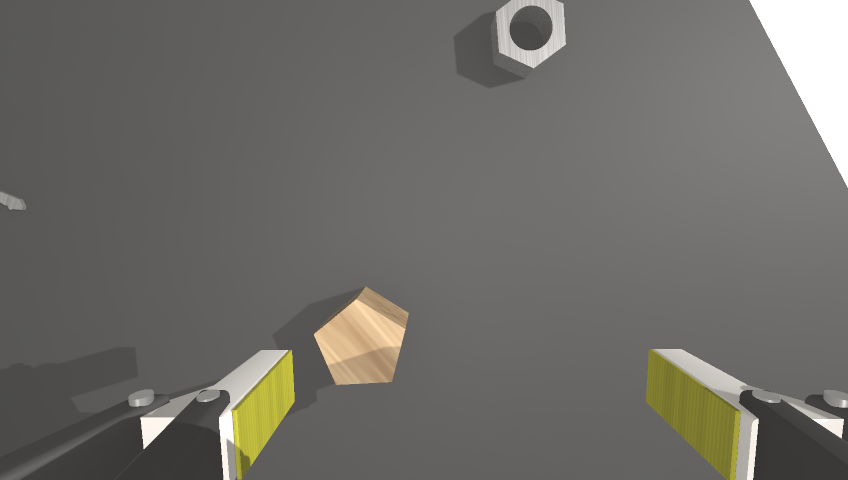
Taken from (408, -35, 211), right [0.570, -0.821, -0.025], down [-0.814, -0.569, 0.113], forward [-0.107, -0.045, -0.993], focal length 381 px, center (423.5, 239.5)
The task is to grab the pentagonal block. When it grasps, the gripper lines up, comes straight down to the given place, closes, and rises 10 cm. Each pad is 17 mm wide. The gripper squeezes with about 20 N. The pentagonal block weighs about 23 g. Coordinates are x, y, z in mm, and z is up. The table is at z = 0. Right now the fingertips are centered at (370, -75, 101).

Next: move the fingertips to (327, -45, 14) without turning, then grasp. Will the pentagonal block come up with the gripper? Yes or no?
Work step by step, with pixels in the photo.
Open fingertips: (263, 332) and (461, 331)
Their height above the table: 14 mm
Way in: clear.
The fingers overlap it by 13 mm from their tips.
Width at the pads: 45 mm
Once gripped, the pads press on it head-on.
Weight: about 23 g
Center of mass: (365, 336), 4 mm horizontally from the middle of where it's gripped
The pads can hold that.
Answer: Yes
